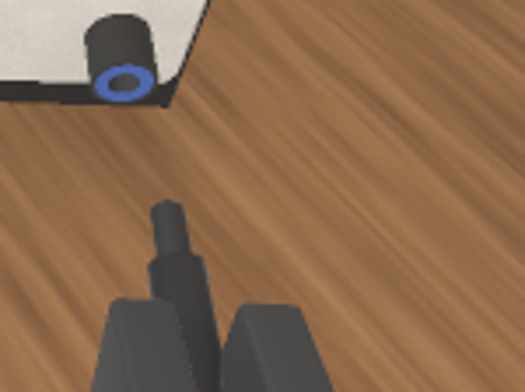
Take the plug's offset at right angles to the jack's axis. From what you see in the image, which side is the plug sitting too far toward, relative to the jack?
The right

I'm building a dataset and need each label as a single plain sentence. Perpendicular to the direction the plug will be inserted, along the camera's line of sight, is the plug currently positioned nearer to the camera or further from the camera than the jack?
It is positioned nearer to the camera.
